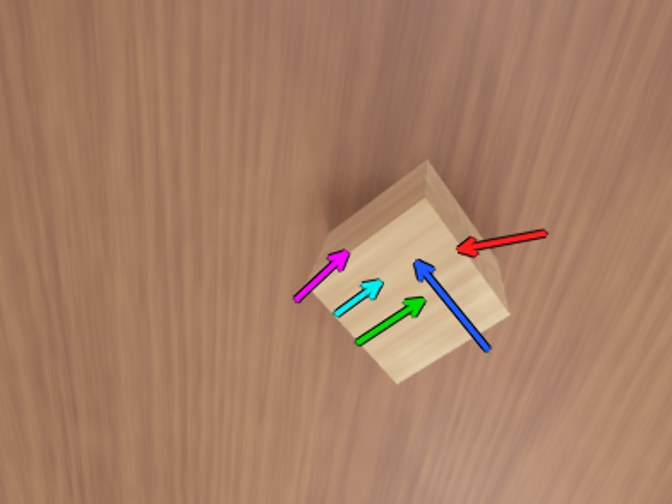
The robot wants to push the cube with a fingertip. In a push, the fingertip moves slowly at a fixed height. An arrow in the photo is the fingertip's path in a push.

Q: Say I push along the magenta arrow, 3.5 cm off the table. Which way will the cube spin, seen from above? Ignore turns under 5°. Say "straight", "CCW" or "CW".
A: CW
